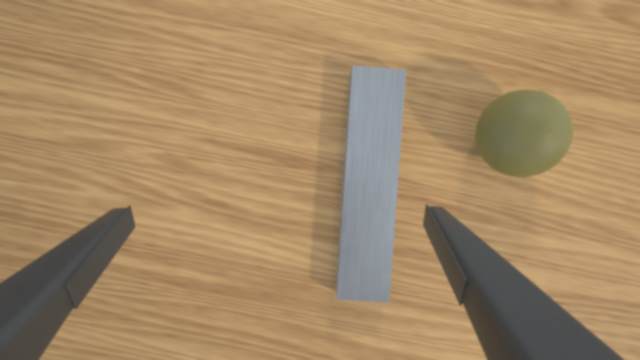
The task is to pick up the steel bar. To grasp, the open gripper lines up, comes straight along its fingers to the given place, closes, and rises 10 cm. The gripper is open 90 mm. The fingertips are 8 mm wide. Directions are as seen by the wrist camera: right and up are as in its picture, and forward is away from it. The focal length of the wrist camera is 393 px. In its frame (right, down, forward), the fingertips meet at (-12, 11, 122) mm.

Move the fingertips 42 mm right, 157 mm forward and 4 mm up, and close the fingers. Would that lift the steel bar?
Yes

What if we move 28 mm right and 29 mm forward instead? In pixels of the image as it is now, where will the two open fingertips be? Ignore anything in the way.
(242, 209) and (475, 208)

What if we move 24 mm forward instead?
(163, 210) and (406, 209)

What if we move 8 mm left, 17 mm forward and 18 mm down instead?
(132, 261) and (387, 260)

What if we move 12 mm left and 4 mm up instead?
(94, 203) and (385, 202)

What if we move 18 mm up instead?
(133, 158) and (424, 158)

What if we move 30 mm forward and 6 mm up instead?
(170, 194) and (403, 193)

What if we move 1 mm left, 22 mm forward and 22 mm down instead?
(159, 271) and (405, 269)

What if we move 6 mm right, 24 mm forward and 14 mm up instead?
(179, 171) and (422, 171)
